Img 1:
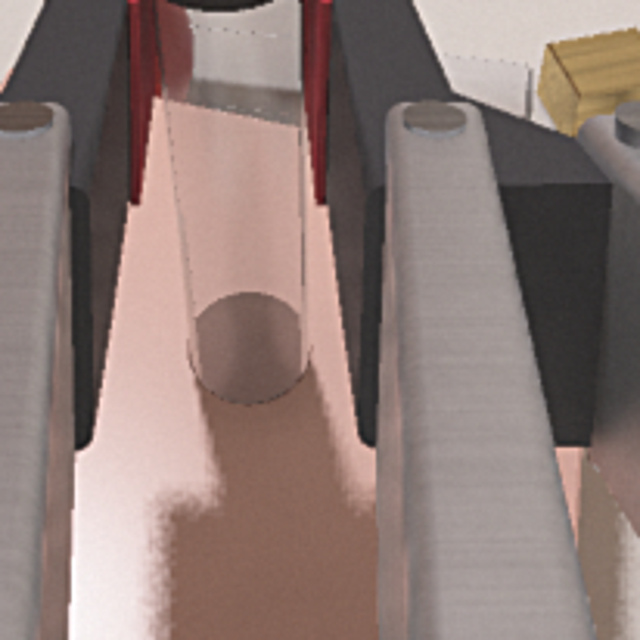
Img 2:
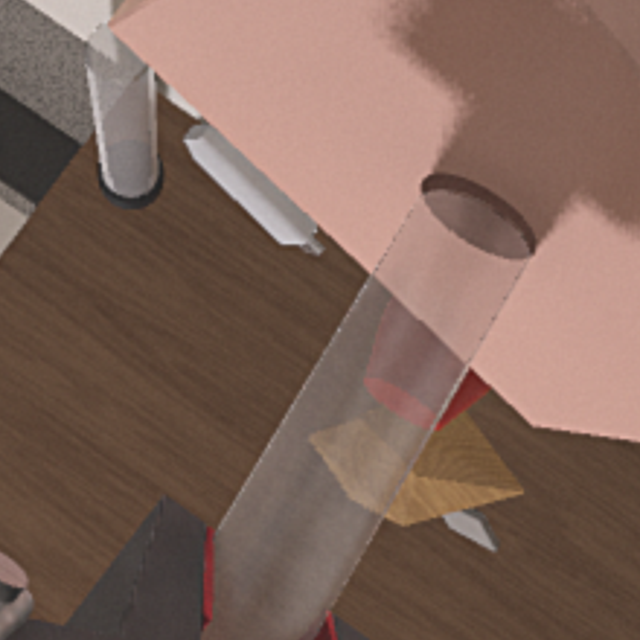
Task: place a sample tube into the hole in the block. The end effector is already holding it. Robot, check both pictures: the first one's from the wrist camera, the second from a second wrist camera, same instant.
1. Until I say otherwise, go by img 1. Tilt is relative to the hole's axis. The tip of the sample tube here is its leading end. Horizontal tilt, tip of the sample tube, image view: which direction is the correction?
Left
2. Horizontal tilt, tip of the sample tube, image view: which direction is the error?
Right
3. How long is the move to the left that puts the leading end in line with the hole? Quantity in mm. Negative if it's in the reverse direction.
0.2
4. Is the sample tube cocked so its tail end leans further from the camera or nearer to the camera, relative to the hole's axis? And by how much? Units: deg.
2 degrees nearer
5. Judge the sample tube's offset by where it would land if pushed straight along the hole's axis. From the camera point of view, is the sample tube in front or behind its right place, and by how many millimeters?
In front, 2.0 mm
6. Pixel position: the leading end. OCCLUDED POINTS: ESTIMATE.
(250, 350)
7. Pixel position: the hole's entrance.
(249, 346)
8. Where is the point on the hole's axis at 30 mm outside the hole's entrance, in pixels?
(252, 201)
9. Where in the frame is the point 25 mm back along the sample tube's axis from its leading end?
(243, 236)
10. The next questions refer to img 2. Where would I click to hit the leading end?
(475, 226)
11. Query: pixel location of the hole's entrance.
(477, 217)
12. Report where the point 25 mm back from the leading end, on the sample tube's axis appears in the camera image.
(377, 392)
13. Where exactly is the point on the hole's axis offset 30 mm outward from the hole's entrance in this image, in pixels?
(349, 408)
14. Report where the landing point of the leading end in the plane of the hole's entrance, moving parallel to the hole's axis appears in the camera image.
(483, 213)
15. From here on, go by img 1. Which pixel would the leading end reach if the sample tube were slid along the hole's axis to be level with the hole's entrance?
(250, 359)
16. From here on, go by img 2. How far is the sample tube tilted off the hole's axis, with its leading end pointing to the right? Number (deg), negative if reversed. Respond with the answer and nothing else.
-3
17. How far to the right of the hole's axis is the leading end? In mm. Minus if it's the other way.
0.3
